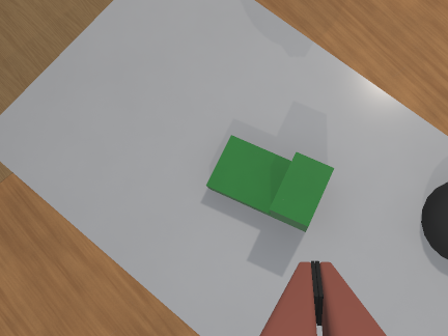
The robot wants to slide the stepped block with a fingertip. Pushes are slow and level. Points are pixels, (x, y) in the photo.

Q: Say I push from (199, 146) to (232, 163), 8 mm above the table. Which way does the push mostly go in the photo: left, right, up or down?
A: right

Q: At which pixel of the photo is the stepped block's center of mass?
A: (280, 186)

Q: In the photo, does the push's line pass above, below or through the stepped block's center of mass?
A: Through it

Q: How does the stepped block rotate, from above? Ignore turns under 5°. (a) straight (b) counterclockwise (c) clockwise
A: a
